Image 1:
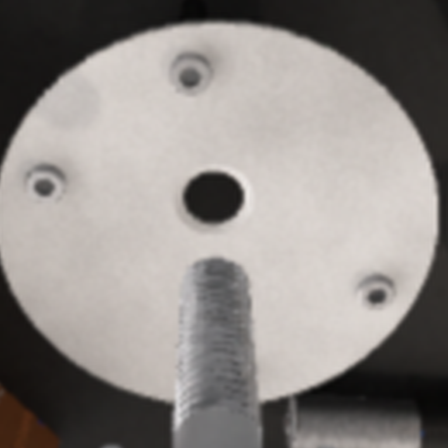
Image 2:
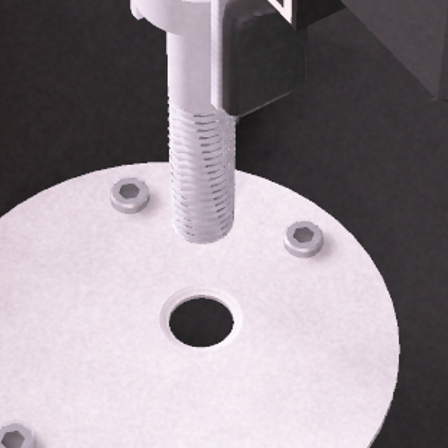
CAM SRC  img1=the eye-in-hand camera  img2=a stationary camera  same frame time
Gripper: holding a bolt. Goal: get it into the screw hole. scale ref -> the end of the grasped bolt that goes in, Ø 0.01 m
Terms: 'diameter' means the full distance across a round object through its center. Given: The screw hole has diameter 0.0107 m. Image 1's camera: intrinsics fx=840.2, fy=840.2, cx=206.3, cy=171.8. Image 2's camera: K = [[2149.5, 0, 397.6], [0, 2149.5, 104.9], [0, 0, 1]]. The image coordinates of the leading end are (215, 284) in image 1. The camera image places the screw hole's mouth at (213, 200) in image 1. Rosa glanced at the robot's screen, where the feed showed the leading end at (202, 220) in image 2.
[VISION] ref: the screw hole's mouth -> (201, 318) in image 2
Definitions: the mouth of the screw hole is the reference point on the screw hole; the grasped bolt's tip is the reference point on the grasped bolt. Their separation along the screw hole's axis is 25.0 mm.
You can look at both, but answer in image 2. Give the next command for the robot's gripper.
It's lined up and straight, so slide it straight in.
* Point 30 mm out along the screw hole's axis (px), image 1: (215, 307)
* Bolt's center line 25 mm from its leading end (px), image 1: (217, 408)
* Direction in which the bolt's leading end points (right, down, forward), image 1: [0.00, -0.46, 0.89]
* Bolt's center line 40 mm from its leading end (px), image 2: (201, 42)
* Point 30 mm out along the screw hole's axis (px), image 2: (200, 201)
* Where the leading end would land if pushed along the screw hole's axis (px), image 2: (203, 317)
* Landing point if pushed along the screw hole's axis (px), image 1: (214, 198)

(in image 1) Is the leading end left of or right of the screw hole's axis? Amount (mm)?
0 mm
